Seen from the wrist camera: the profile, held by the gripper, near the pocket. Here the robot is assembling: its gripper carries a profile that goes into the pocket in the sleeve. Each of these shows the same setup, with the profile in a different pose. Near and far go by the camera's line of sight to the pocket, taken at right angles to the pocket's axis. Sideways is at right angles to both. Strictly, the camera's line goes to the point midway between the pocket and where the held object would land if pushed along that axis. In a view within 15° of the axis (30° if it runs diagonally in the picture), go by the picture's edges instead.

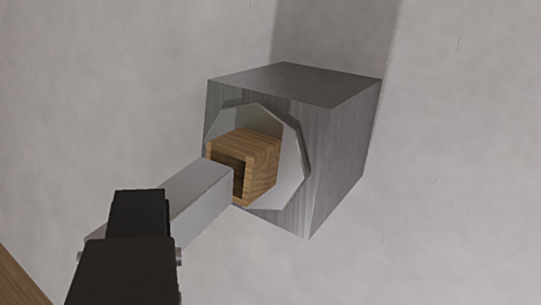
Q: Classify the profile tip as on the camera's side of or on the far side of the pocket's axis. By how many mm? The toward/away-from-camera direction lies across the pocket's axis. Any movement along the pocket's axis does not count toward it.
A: far side, 0.2 mm

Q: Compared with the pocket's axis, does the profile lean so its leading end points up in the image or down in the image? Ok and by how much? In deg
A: up, 6 degrees

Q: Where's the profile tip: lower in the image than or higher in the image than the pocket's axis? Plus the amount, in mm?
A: higher, 0.2 mm

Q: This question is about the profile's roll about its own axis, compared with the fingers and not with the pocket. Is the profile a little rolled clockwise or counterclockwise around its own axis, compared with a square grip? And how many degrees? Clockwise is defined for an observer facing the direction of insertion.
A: 0 degrees

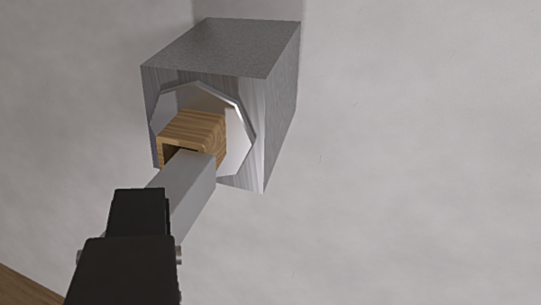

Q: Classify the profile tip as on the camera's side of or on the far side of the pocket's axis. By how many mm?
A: camera's side, 5.7 mm

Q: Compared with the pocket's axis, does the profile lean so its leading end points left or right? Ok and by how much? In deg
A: right, 3 degrees

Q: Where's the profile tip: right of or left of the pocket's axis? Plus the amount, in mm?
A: right, 8.7 mm

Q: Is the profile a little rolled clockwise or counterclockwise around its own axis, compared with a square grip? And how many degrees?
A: counterclockwise, 1 degree

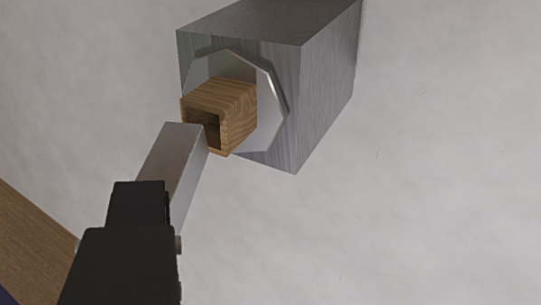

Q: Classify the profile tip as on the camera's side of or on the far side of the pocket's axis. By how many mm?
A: far side, 1.5 mm

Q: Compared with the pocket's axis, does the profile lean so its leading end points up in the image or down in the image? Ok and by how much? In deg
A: up, 21 degrees

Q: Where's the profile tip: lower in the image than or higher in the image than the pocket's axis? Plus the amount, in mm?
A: higher, 1.2 mm

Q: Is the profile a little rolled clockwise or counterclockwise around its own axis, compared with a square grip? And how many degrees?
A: counterclockwise, 4 degrees

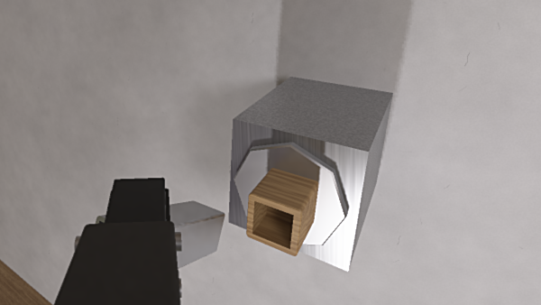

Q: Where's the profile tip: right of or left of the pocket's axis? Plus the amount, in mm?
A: left, 25.8 mm

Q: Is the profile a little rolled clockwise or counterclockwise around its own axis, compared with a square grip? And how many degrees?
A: 0 degrees

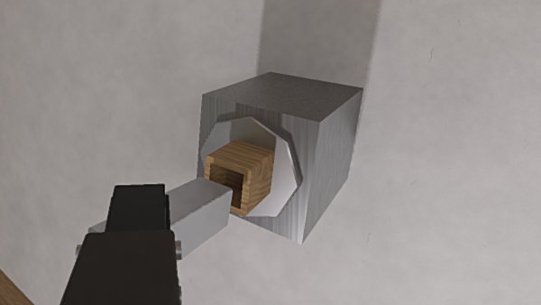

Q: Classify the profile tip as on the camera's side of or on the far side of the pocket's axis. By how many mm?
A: camera's side, 2.0 mm

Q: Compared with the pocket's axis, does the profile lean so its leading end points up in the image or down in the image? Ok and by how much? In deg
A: down, 4 degrees

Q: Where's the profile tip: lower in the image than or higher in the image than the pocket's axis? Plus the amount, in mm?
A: lower, 2.4 mm

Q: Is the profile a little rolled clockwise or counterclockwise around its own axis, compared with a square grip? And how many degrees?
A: 0 degrees

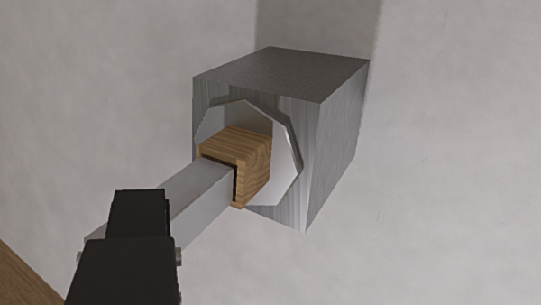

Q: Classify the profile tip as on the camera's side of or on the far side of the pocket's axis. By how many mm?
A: 0.0 mm

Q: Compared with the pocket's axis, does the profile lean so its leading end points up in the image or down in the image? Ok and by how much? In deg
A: 0 degrees

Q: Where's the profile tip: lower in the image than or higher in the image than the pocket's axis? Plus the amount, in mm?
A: 0.0 mm

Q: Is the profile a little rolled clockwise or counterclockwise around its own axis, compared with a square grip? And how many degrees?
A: 0 degrees
